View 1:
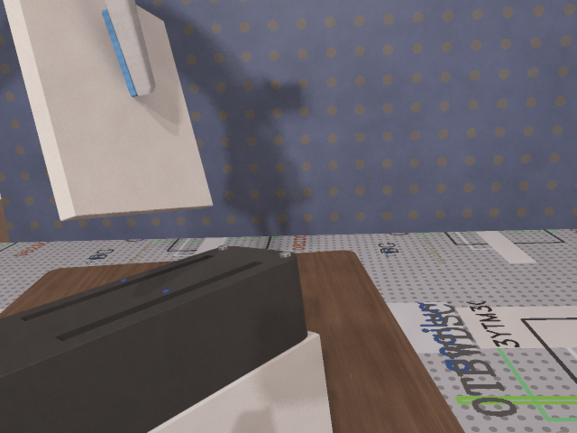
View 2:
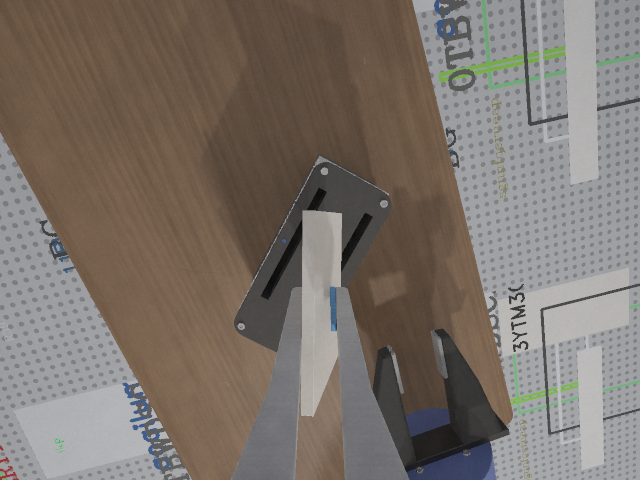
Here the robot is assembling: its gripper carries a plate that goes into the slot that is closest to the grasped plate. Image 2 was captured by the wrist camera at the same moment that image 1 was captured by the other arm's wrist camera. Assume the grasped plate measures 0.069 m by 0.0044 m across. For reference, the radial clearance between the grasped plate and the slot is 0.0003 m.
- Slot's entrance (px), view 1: (175, 294)
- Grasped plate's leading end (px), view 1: (154, 211)
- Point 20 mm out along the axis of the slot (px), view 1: (163, 230)
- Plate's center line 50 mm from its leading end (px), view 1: (111, 50)
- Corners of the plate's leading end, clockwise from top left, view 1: (60, 221), (75, 216), (213, 205), (202, 208)
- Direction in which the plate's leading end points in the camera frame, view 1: [0.26, 0.96, -0.03]
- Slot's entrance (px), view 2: (338, 268)
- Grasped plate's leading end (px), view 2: (336, 282)
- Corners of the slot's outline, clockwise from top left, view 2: (365, 212), (373, 216), (312, 322), (304, 318)
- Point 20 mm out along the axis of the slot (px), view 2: (340, 279)
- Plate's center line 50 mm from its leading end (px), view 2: (318, 302)
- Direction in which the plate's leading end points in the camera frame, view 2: [0.17, -0.05, 0.98]
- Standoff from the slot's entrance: 25.8 mm
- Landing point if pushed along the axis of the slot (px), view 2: (334, 268)
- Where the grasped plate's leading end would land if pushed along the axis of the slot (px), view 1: (169, 294)
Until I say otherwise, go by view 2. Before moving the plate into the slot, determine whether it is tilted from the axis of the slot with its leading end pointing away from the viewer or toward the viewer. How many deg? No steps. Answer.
Away, 10 degrees
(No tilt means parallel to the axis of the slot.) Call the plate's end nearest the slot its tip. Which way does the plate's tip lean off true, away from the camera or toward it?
Away
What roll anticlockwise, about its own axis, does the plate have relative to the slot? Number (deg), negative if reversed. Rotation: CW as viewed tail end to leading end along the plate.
28
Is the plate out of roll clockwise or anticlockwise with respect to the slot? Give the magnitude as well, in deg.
Anticlockwise, 28 degrees
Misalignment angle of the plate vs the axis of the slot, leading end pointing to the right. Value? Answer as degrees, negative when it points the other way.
9
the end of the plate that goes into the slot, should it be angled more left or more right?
left
